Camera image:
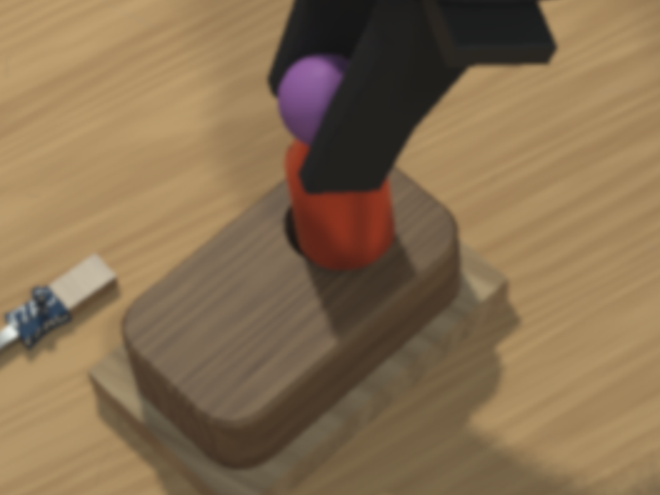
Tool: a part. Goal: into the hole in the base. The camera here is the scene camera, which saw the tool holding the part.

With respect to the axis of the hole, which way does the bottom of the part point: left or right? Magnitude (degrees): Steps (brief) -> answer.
Bottom at [346, 231]
50 mm back along its center line: [323, 92]
If it were straight, that would be at [328, 100]
The difference has a component of 3.8 px left
At about 4.68 px/mm, that's 3.8 / 4.68 = 0.8 mm
Its upper end leans asin(0.8 / 50) = 1° that way, so its bottom points right
So: 1° right
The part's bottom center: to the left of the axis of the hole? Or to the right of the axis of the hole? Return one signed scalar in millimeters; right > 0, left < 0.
2.2
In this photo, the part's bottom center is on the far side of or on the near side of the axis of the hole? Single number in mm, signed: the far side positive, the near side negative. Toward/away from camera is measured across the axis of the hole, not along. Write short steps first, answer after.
Bottom at [346, 231], hole at [335, 222]
Gap along the axis ≈ 4.8 mm
Pushed straight in, it lands at [348, 243]
Its miss has a component of 22.6 px to the near side
Scale that way ≈ 3.54 px/mm
Offset = 22.6 / 3.54 = 6.4 mm
So: -6.4
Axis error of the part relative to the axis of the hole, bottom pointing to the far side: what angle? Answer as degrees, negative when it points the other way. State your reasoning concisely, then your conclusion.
If it were straight, the part would be seen about 34° from end-on
It's seen about 37° from end-on
Its upper end leans 37 - 34 = 3° to the far side, so its bottom points to the near side
So: -3
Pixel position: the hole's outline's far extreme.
[329, 180]
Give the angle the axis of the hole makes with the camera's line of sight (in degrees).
35
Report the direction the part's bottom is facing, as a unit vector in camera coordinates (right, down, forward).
[0.08, 0.63, 0.77]
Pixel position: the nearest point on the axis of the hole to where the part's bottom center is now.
[333, 210]
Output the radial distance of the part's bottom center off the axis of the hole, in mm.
6.7
